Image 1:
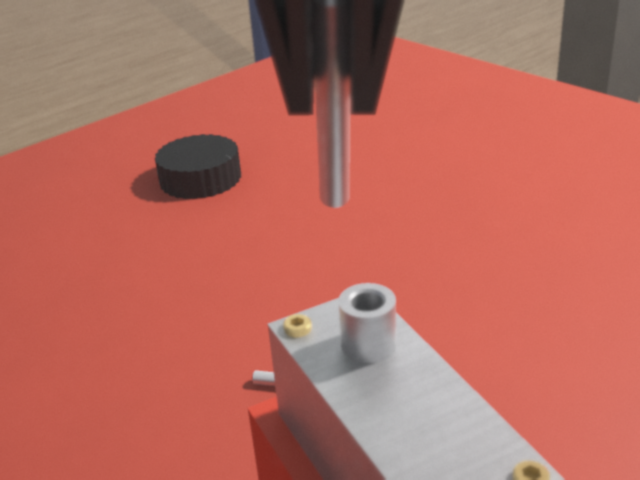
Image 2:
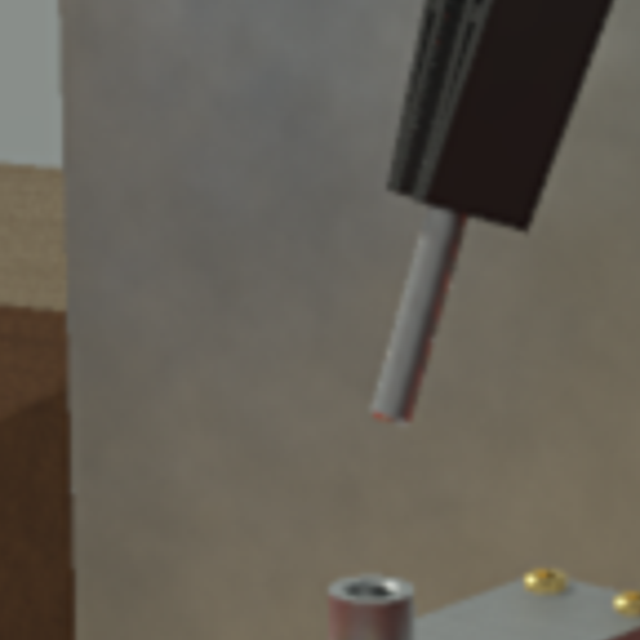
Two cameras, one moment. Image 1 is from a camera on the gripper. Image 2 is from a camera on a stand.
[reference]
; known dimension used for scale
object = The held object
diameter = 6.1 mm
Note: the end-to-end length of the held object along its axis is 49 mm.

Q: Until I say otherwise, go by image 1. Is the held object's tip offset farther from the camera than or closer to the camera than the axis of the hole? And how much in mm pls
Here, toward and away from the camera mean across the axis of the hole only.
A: 1.2 mm closer
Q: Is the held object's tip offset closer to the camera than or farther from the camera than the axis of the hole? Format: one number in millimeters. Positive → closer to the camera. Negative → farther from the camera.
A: 1.2
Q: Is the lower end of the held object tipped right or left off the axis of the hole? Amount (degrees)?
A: 2 degrees left
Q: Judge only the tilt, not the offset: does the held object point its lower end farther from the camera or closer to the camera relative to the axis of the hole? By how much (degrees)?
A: 19 degrees farther
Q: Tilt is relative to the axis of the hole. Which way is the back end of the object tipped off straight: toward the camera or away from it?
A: The back end is tipped toward the camera.
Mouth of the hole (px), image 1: x=367, y=299
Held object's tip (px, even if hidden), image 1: x=334, y=198
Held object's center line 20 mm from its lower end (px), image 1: x=333, y=127
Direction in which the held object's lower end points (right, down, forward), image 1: [0.03, 0.62, 0.79]
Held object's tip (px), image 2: x=390, y=420
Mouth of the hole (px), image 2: x=371, y=589
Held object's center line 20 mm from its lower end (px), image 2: x=427, y=288
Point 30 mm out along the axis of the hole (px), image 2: x=367, y=391
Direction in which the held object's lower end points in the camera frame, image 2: [-0.27, 0.96, -0.03]
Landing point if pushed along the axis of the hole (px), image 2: x=393, y=599
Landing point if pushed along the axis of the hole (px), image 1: x=341, y=304
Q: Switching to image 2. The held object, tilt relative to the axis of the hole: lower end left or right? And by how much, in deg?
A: 17 degrees left
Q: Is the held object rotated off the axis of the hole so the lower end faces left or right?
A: Left
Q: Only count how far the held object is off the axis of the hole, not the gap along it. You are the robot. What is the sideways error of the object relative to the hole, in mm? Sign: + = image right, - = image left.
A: +3.3 mm
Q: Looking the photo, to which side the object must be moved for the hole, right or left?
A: Left
